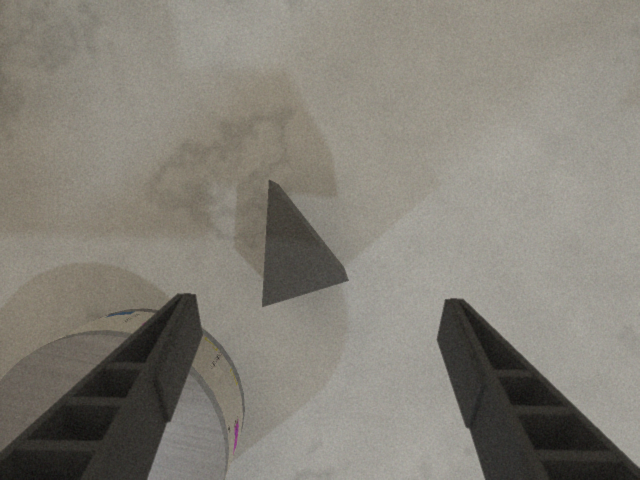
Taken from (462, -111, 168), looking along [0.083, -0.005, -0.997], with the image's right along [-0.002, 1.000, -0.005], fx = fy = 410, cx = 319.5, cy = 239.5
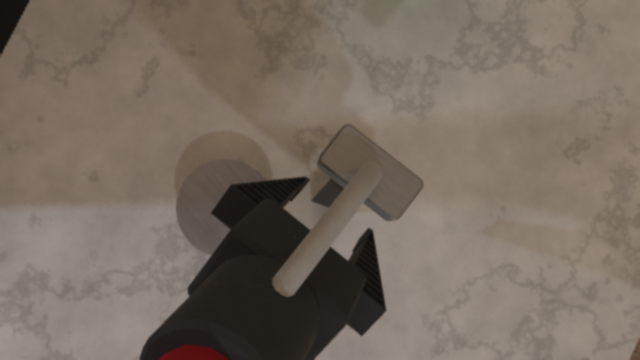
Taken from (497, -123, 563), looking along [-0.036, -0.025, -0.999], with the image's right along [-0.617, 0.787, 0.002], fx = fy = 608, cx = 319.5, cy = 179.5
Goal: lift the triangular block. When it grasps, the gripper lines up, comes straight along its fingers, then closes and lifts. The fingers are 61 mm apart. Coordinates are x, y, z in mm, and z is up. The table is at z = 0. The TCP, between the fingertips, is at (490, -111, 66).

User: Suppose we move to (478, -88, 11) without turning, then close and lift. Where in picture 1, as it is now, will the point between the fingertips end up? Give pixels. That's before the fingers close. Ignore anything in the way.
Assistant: (381, 247)

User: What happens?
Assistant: A finger hits the triangular block on the way in.

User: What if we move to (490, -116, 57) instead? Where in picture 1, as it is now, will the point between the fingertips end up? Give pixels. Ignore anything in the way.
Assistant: (303, 307)

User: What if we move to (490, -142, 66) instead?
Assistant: (200, 316)

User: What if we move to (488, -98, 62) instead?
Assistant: (371, 305)
